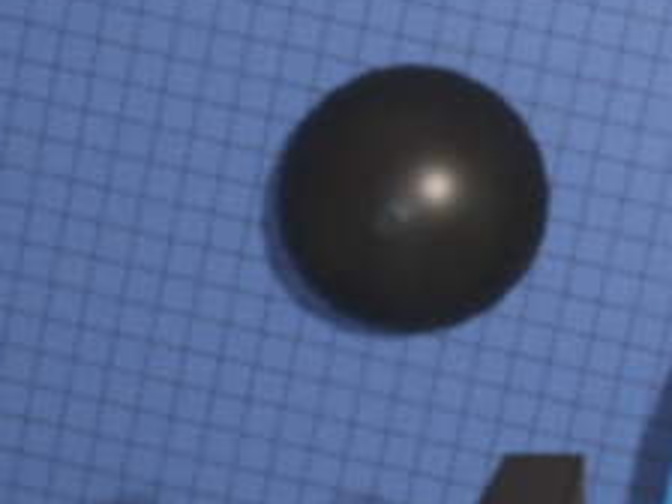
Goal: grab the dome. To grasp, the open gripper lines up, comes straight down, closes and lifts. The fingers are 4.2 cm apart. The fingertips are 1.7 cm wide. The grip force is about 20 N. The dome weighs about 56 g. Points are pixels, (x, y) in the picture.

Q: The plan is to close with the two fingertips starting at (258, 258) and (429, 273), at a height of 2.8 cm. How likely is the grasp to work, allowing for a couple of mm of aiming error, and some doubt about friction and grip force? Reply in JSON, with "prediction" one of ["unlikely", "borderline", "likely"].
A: {"prediction": "unlikely"}
